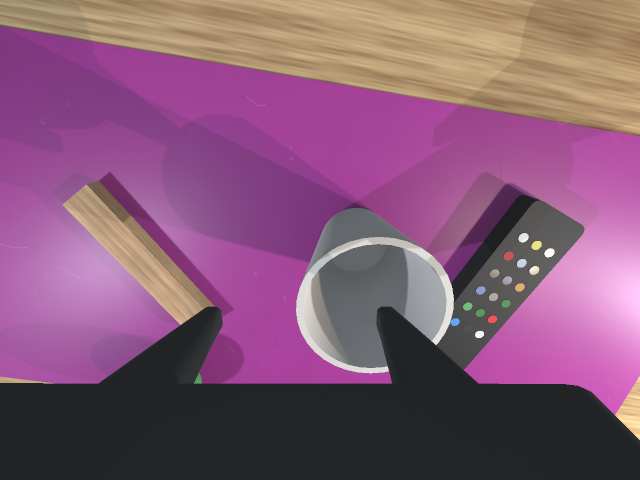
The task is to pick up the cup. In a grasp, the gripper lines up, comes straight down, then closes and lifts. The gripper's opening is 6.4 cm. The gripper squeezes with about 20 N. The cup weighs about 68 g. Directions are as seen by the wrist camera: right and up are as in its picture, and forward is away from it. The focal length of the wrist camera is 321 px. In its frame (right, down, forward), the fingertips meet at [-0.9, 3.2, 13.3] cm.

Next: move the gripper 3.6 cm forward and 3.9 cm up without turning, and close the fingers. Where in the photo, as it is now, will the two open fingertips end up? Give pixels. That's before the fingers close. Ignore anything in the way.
[242, 227] and [364, 227]

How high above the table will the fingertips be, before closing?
7.3 cm

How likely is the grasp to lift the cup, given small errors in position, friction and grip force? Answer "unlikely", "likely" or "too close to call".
unlikely

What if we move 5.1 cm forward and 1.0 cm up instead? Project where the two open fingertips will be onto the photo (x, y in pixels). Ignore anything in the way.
[249, 277] and [360, 277]

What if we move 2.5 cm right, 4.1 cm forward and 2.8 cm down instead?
[291, 350] and [409, 350]

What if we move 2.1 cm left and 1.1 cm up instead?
[170, 289] and [325, 289]

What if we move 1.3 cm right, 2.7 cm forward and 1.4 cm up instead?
[264, 276] and [393, 276]
